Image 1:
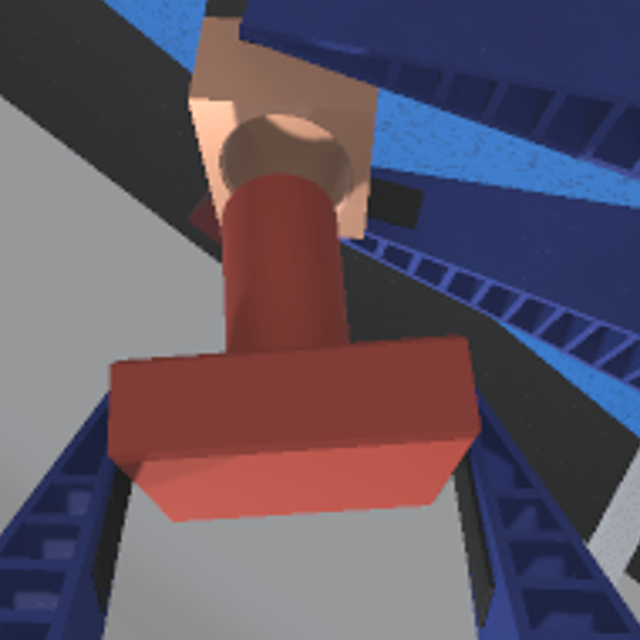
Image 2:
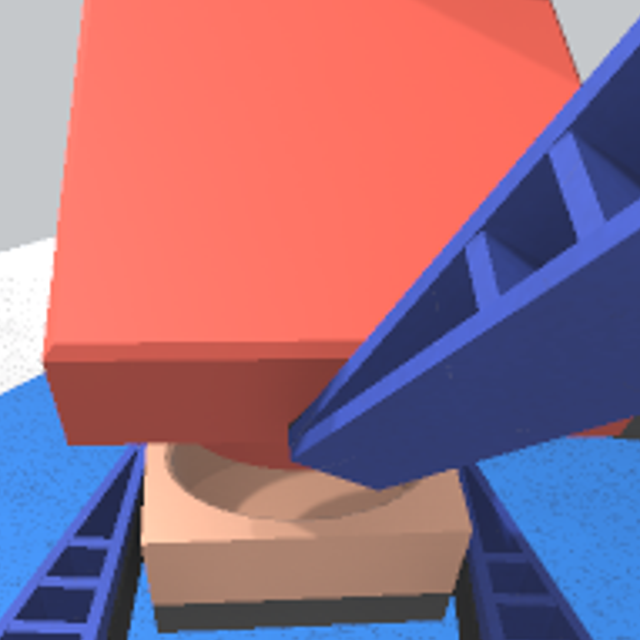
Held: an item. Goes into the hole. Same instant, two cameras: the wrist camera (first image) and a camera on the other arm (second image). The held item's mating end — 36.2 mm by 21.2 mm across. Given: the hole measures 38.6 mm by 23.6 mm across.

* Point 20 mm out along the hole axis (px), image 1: (273, 274)
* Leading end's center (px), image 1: (279, 227)
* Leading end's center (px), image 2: (301, 403)
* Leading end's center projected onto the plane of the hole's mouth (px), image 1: (286, 177)
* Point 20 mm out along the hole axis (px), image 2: (304, 354)

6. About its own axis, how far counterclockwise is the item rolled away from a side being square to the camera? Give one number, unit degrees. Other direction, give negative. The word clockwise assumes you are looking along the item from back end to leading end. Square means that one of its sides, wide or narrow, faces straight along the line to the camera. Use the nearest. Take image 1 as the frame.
1

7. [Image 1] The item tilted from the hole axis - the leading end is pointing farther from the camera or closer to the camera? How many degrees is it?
Farther, 3°

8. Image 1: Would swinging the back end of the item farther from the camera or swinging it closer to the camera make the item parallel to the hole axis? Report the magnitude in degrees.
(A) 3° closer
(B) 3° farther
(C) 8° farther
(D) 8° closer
B
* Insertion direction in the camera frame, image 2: [0.00, 0.68, 0.73]
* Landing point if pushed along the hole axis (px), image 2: (298, 450)
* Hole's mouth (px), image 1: (286, 177)
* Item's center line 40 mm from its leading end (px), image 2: (331, 193)
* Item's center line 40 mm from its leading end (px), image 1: (294, 438)
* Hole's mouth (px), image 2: (299, 451)

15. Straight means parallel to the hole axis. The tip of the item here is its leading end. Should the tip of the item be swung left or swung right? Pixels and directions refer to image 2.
It should be swung right.

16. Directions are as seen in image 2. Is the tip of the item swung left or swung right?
It's swung left.
